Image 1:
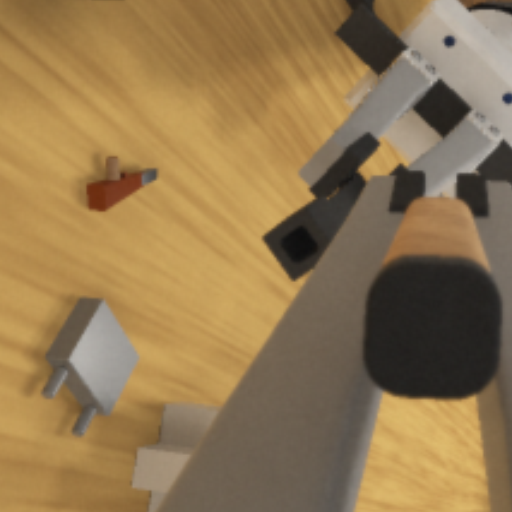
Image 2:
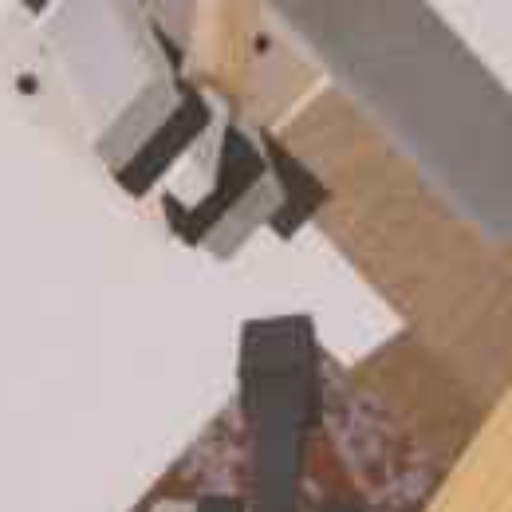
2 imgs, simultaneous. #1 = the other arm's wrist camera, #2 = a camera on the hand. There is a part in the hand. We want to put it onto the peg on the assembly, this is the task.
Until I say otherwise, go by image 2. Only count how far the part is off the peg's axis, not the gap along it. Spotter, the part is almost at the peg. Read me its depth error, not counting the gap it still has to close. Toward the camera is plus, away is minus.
-24.3 mm
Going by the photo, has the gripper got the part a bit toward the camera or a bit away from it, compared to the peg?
A bit away from the camera, 24.3 mm.
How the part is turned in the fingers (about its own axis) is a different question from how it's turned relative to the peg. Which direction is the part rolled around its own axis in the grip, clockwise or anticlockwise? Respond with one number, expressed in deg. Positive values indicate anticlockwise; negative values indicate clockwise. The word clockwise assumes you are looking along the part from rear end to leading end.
12
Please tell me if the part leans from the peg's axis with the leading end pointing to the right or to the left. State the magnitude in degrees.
0°
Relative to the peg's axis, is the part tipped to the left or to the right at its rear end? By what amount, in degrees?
0°
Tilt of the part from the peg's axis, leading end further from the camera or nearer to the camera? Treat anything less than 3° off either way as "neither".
Further
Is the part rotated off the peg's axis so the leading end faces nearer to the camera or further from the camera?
Further
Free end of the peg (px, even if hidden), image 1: (439, 210)
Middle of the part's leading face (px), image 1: (299, 245)
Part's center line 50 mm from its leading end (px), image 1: (338, 206)
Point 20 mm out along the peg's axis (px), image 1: (439, 202)
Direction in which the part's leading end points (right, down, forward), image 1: [-0.02, 0.11, -0.99]
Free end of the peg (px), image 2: (189, 186)
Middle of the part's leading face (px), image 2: (282, 348)
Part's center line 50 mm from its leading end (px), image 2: (276, 494)
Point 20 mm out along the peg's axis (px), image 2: (177, 239)
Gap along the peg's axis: 3.2 mm
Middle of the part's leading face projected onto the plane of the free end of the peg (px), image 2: (282, 339)
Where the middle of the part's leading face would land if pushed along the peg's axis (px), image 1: (296, 247)
